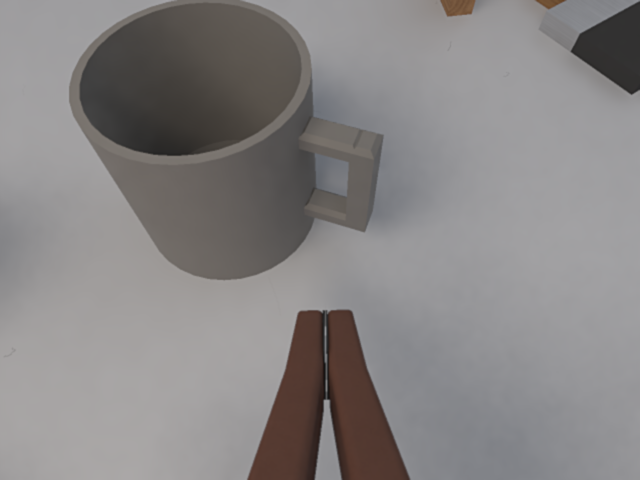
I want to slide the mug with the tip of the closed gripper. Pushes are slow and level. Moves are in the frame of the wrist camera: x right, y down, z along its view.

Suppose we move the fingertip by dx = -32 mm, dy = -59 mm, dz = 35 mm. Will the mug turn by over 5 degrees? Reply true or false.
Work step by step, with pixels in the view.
The push goes from (325, 333) to (238, 157).
In the view, it goes mostly up.
The center of mass is at (231, 162). Projected to the push's height, it's at (220, 123).
The push's line passes through the center of mass.
Pushing up, through the center of mass, slides it with almost no turn.
Answer: false
